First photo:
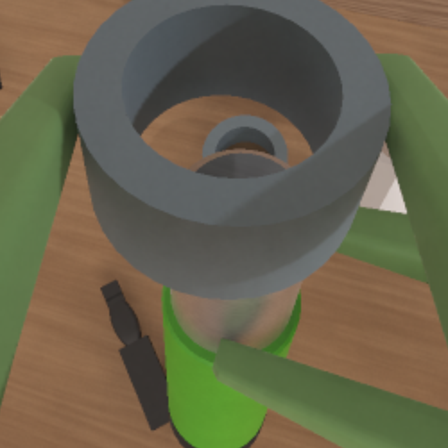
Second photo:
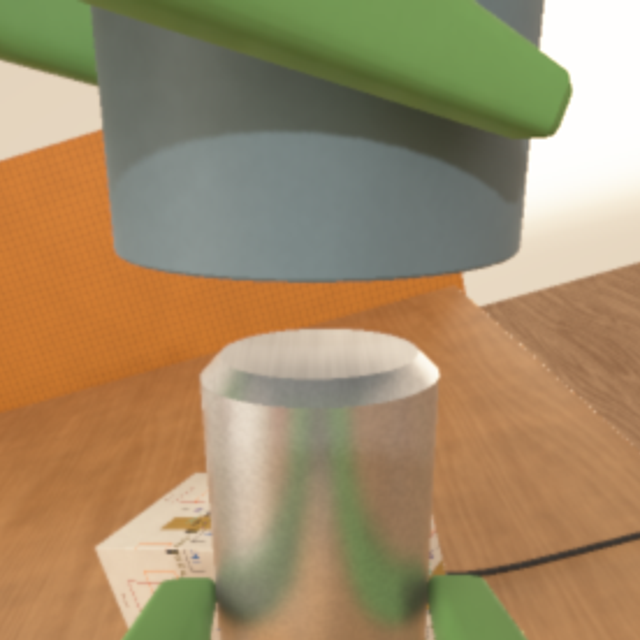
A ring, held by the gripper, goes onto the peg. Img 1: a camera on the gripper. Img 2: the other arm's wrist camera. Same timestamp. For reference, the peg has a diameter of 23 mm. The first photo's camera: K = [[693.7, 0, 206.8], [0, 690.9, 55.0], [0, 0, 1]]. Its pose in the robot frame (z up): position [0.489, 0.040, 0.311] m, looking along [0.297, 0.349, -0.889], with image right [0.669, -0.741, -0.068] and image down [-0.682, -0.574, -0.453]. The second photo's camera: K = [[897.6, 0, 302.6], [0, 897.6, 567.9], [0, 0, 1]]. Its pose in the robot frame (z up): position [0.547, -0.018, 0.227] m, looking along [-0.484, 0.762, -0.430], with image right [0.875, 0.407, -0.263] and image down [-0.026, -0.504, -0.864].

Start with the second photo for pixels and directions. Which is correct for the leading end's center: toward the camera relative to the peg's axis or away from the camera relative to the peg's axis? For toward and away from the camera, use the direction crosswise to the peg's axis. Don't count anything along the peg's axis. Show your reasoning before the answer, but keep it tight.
The second photo: leading end at [316, 246], peg at [318, 351]
The first photo: leading end at [223, 169], peg at [244, 206]
Let g be the gap along the axis, d the offset away from the second photo's camera, and s the offset to the right in the second photo
s ≈ -0.1 mm
In the second photo it looks 9.7 mm out along the axis: 0.97 g + 0.24 d = 9.7
In the first photo it looks -3.6 mm across the axis (right is positive): -0.99 d + 0.16 s = -3.6
Solving: g = 9.1 mm, d = 3.6 mm
Answer: Away
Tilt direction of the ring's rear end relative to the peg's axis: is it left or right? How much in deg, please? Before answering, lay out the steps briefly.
Leading end at [316, 246]
10 mm back along its center line: [316, 128]
If it were straight, that would be at [315, 128]
The difference has a component of 1.6 px right
At about 11.16 px/mm, that's 1.6 / 11.16 = 0.1 mm
Its rear end leans asin(0.1 / 10) = 1° that way, so its leading end points left
Answer: Right, 1°
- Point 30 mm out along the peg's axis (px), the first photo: [261, 85]
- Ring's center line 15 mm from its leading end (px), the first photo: [230, 105]
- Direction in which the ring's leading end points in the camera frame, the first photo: [-0.03, 0.65, 0.76]
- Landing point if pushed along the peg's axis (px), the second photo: [317, 342]
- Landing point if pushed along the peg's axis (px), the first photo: [221, 200]
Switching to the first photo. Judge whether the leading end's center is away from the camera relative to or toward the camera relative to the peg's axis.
Away
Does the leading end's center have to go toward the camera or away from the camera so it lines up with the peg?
Toward
